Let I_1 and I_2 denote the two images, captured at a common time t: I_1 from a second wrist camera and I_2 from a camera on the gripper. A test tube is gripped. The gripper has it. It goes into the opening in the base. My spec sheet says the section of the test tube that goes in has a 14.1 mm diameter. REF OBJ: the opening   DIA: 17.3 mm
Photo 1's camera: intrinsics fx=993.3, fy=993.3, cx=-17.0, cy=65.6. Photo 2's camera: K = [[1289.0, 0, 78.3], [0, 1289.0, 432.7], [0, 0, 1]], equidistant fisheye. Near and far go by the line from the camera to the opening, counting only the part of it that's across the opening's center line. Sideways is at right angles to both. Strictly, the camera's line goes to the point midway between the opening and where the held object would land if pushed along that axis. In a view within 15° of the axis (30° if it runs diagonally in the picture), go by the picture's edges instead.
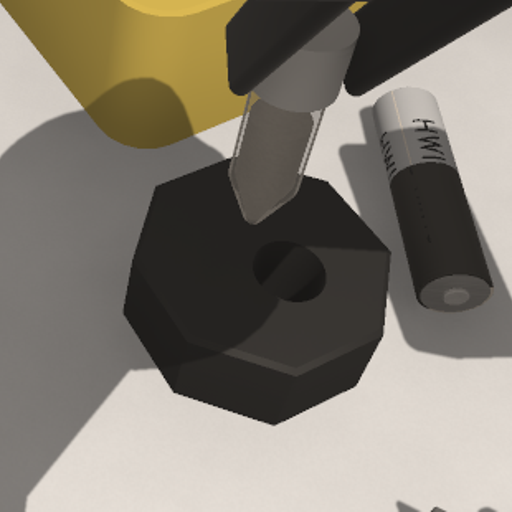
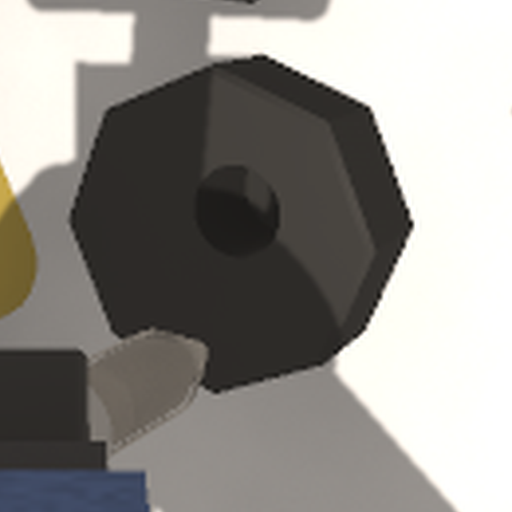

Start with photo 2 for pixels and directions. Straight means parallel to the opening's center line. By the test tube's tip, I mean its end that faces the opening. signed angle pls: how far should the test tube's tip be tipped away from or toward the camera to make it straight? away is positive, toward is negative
+2°
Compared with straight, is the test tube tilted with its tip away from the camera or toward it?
It's tilted with its tip toward the camera.
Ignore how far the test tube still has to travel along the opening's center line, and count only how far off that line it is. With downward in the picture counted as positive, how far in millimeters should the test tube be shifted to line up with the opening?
-18.0 mm
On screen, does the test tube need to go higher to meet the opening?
Yes
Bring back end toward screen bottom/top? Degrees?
Toward screen bottom, 2°
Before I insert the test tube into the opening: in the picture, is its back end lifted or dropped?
Lifted
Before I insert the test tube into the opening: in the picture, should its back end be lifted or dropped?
Dropped
